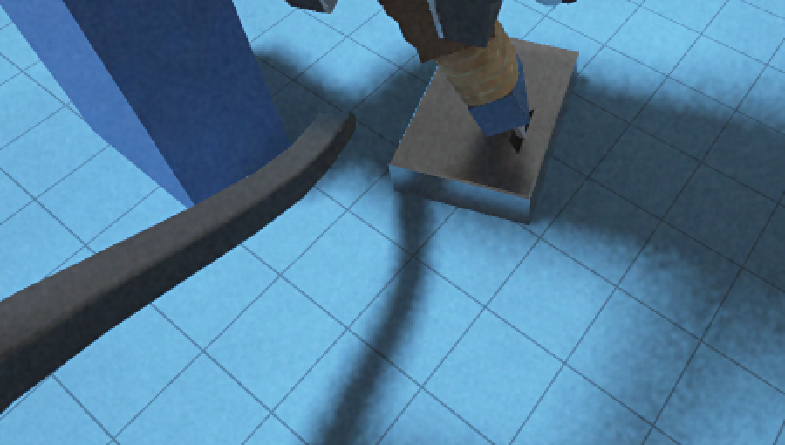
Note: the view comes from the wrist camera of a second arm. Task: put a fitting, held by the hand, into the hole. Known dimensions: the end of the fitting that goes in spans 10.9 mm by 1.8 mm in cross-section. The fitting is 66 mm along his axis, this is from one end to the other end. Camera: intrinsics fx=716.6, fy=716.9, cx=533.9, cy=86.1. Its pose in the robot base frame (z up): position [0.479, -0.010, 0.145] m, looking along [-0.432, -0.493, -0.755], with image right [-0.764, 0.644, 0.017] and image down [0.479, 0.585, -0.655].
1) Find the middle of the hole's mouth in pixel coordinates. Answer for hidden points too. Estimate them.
(520, 129)
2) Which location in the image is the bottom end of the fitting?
(521, 124)
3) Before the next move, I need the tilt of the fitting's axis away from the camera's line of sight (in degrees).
43 degrees
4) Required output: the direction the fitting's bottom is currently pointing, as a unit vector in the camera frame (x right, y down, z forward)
[0.35, 0.62, 0.70]
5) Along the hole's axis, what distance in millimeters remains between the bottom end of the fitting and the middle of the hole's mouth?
1.9 mm
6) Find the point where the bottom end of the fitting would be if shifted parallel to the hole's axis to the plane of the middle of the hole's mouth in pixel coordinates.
(520, 129)
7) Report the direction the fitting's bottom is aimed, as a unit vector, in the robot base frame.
[-0.28, 0.24, -0.93]
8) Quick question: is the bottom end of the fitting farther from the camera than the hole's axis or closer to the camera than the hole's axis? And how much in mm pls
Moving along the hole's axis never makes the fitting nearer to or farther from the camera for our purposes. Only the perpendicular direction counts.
0.0 mm
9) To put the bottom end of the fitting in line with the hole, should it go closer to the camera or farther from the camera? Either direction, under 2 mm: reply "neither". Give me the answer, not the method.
neither
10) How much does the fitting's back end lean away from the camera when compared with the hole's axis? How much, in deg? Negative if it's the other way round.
1
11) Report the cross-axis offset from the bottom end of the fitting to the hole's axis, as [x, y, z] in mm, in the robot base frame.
[0.1, -0.1, 0.0]
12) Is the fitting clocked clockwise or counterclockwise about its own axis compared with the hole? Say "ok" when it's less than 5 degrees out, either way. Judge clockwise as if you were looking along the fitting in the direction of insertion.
counterclockwise
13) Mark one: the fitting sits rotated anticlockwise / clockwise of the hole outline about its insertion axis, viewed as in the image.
anticlockwise
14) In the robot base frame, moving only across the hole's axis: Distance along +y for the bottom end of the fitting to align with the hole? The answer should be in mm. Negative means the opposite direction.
-0.1
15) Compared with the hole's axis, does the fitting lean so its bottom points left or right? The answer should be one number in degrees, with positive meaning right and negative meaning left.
22
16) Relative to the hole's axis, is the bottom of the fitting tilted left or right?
right
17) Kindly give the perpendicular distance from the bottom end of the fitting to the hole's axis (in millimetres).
0.2 mm
